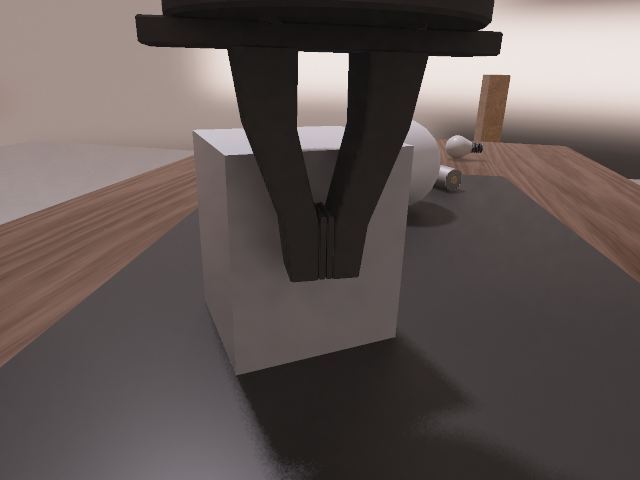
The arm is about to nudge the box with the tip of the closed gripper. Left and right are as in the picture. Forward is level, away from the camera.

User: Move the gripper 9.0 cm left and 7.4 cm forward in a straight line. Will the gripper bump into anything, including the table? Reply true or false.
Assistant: true
